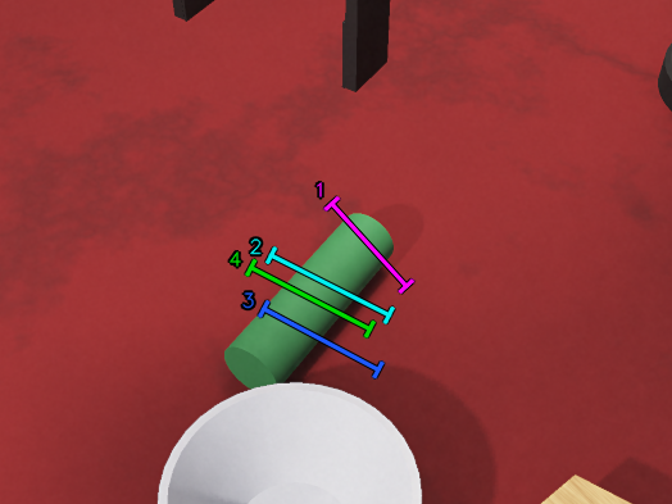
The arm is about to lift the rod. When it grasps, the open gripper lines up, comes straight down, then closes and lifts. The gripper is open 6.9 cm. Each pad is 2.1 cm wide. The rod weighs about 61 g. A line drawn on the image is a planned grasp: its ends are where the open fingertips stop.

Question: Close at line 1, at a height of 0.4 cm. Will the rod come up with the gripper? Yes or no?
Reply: No
